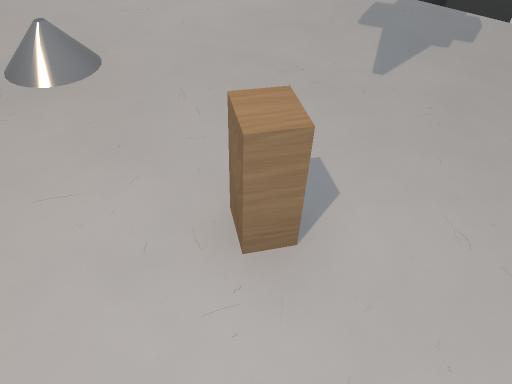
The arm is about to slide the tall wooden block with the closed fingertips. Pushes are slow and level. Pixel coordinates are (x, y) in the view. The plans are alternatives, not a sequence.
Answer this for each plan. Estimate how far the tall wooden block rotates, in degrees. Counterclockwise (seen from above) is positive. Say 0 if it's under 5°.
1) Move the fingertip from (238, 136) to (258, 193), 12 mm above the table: 0
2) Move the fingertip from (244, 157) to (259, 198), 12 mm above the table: 0
